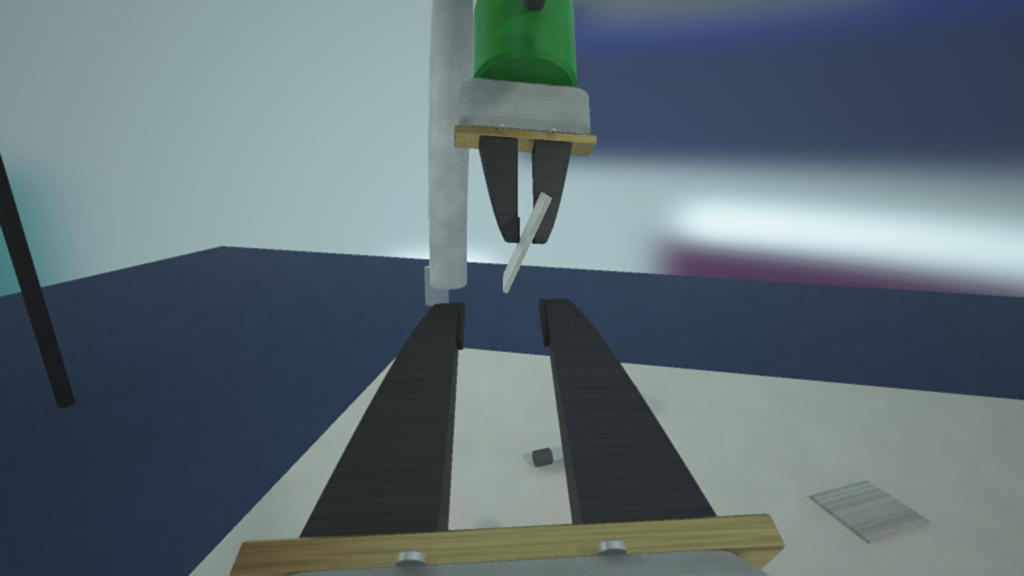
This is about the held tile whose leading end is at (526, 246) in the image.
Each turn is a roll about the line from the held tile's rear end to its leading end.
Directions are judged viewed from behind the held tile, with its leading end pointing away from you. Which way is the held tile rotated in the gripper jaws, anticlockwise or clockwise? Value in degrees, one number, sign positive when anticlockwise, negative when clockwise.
20.8

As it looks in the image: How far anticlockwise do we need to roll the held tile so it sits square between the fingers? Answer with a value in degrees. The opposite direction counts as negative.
20.8

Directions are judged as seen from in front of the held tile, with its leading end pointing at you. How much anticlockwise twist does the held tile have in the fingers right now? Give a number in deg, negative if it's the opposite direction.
-20.8
